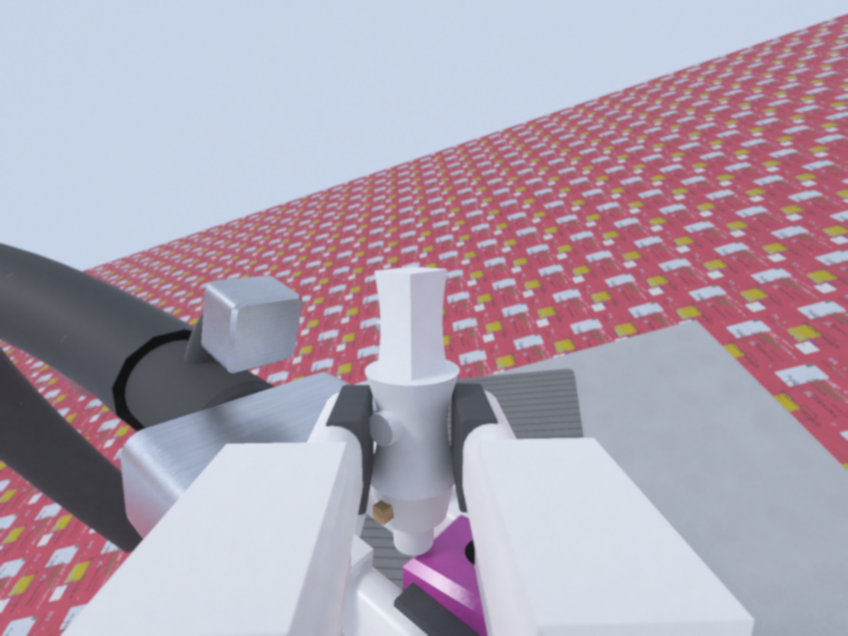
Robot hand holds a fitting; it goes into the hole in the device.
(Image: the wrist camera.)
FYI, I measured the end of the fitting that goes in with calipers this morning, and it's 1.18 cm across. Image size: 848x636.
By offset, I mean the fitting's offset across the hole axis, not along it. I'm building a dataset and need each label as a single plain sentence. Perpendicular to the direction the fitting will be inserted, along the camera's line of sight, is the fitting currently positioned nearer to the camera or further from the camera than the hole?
It is positioned further from the camera.

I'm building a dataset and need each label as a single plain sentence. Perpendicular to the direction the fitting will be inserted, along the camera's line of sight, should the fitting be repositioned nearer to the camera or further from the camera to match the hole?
It should be repositioned nearer to the camera.

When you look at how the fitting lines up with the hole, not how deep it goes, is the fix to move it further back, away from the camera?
No

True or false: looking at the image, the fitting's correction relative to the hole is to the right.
True

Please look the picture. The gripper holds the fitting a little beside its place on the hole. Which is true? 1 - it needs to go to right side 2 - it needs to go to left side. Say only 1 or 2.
1
